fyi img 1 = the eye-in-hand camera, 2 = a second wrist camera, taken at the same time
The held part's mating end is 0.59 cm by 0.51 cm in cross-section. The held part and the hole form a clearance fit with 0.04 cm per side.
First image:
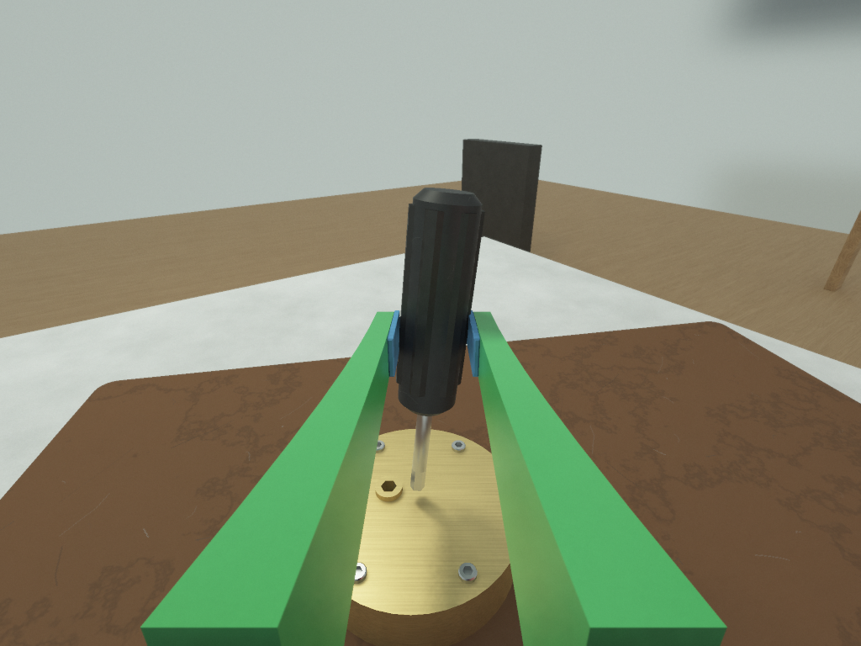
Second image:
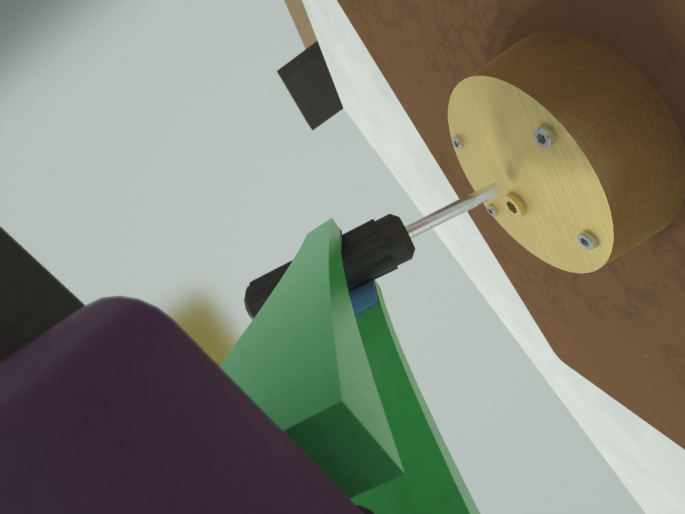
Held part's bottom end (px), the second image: x=497, y=188
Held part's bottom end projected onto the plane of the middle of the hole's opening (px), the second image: x=504, y=183
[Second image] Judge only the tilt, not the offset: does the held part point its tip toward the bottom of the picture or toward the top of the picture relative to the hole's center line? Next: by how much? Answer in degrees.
7.5° down
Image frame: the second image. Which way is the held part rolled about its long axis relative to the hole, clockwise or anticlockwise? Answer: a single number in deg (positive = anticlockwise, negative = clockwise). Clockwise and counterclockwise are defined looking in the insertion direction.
0.0
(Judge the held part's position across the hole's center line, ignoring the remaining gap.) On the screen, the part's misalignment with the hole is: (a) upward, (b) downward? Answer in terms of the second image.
(a) upward
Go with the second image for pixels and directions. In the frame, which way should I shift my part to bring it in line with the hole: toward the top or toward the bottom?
bottom
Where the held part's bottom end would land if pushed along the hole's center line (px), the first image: x=417, y=492
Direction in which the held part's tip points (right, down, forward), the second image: [0.88, -0.44, -0.16]
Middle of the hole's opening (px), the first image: x=388, y=486
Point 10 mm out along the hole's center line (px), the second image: x=491, y=220
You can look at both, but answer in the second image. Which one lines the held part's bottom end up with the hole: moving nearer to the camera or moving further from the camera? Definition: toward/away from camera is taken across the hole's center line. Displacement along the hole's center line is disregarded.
Further
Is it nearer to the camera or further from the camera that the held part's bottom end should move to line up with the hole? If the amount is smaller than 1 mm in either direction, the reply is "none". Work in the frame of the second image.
Further
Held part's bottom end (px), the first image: x=417, y=486
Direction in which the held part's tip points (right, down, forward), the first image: [-0.10, 0.92, 0.38]
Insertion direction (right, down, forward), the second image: [0.83, -0.55, -0.09]
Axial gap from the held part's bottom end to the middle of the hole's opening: 3.1 mm
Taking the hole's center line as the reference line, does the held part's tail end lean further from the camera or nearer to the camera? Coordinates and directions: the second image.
Further
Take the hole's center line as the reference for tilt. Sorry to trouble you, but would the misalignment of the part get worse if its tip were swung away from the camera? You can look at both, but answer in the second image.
No
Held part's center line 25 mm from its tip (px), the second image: x=440, y=216
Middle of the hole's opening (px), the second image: x=511, y=207
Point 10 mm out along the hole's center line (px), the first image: x=387, y=468
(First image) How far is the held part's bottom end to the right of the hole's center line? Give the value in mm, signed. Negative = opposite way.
11.7
